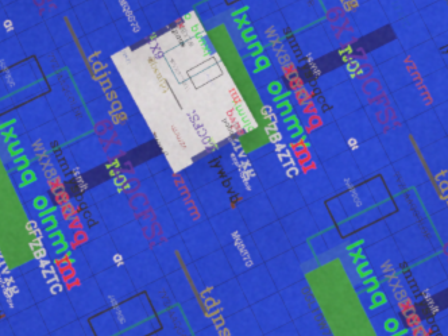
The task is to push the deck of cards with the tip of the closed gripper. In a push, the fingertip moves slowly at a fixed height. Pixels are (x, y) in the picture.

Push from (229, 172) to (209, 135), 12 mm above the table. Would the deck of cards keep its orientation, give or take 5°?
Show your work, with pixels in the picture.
In the picture, it goes mostly up.
The center of mass is at (185, 91).
The push's line passes through the center of mass.
Pushing up, through the center of mass, slides it with almost no turn.
Answer: Yes
